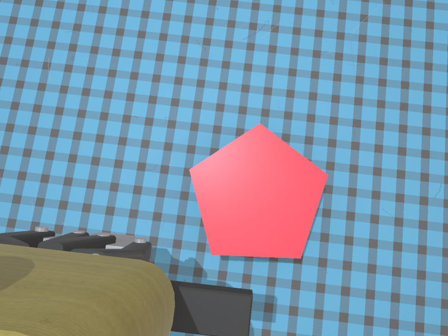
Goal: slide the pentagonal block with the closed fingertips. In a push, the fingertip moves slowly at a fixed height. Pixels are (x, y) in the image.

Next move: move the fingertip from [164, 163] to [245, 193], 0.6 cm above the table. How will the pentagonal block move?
It slides along with almost no turn.
